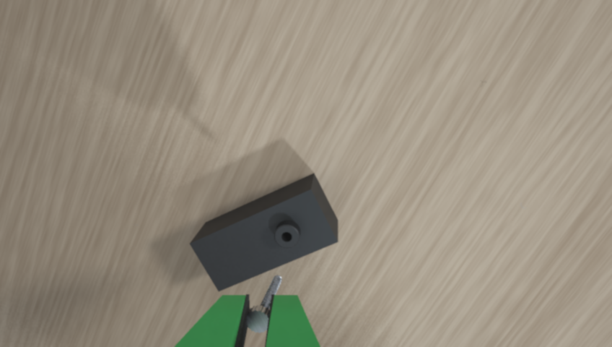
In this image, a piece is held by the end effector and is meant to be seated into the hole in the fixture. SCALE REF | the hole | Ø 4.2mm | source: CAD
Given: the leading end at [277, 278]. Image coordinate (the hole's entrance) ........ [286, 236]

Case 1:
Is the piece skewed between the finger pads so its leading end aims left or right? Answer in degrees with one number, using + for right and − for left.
+9.4
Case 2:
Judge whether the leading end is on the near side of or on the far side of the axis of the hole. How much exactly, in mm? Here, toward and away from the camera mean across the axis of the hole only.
far side, 3.4 mm
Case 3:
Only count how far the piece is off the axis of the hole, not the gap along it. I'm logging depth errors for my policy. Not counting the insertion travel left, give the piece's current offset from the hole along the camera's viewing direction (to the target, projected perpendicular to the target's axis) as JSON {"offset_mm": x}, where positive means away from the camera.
{"offset_mm": 3.4}
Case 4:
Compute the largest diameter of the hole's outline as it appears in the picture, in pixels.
11 px
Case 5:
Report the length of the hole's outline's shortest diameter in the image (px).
10 px
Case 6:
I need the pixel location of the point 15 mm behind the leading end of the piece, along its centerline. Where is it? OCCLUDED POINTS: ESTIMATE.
[266, 302]
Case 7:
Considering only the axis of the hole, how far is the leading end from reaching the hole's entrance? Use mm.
25.4 mm
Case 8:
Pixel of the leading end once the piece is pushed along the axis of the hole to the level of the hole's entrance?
[286, 245]
